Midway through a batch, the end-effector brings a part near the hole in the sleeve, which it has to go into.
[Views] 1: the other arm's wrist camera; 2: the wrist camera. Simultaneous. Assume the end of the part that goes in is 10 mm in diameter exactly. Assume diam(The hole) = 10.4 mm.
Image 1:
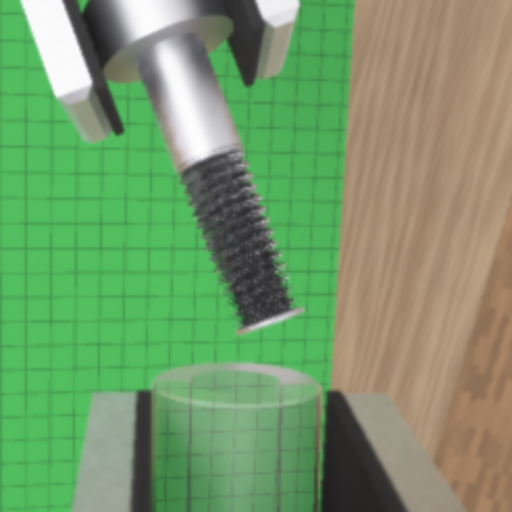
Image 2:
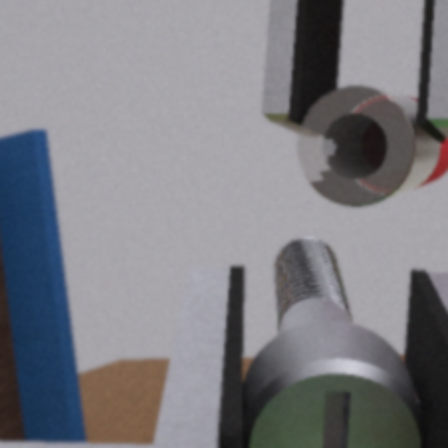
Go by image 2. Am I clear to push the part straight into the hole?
No. Tilt the part's tail end 19° toward the top of the picture and 15° to the far side, pivoting on its tip. Shift the part 15.3 mm toward the top of the picture and 12.5 mm to the near side. Then slide it straight in.
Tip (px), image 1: (270, 323)
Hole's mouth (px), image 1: (235, 381)
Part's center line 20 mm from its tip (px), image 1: (218, 184)
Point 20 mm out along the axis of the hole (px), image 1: (238, 202)
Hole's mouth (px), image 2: (354, 146)
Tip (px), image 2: (305, 264)
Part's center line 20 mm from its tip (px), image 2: (314, 320)
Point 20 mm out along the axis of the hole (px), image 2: (320, 148)
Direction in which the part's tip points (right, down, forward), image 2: [0.01, -0.27, 0.96]
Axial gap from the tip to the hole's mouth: 3.0 mm
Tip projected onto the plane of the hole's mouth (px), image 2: (310, 261)
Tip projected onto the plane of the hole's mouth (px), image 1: (270, 346)
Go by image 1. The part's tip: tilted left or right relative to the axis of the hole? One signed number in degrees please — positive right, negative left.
21
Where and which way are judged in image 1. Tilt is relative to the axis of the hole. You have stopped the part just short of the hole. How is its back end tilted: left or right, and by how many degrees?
Left, 21°
